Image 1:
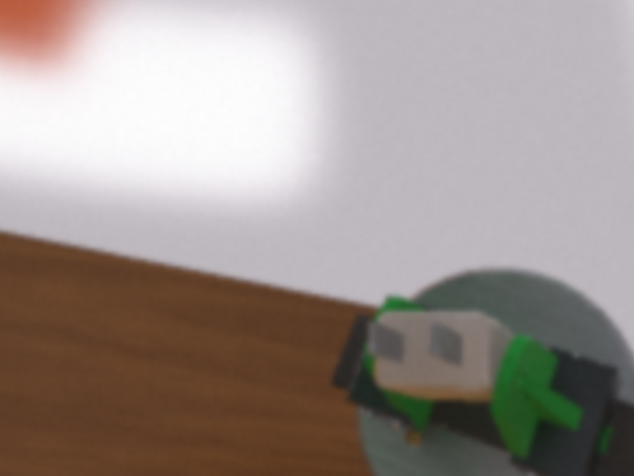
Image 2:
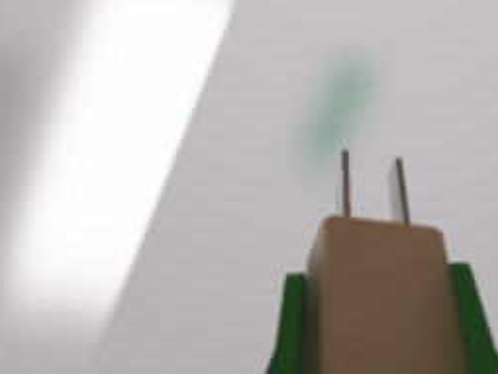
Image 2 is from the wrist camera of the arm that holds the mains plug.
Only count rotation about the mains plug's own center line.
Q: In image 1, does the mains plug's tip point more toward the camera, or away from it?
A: Toward

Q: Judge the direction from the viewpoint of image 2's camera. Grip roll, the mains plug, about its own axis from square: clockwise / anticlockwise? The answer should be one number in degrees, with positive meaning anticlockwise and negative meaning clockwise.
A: -17
